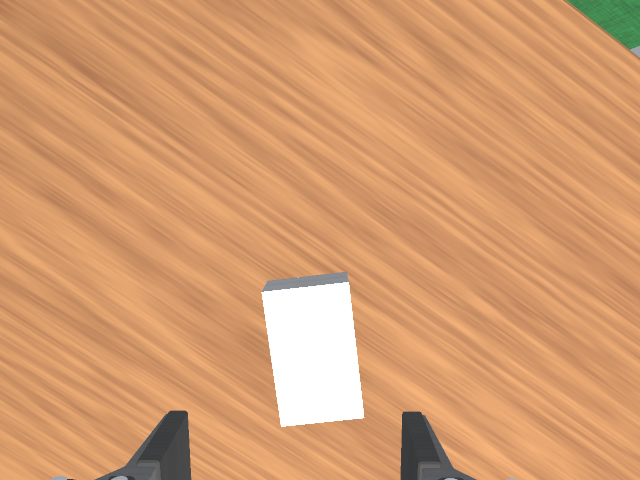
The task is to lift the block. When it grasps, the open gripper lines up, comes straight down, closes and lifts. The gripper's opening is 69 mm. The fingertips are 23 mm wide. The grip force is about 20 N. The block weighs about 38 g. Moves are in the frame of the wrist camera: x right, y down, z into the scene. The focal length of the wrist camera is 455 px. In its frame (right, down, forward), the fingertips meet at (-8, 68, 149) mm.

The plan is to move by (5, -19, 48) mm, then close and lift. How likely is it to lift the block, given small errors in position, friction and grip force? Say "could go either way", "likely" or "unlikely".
could go either way
